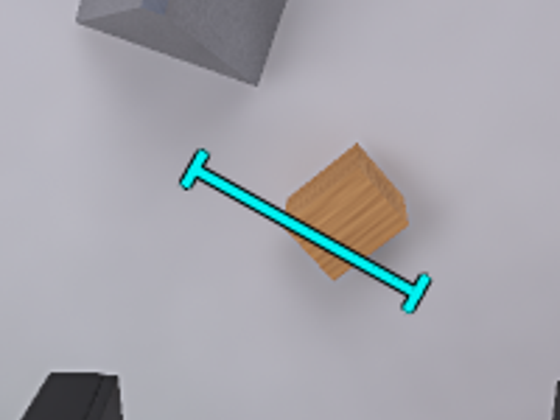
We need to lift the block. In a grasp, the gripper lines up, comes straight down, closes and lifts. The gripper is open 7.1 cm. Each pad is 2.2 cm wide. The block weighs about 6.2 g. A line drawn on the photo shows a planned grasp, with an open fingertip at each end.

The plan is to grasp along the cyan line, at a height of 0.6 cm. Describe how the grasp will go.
It's held firmly, and lifts cleanly.
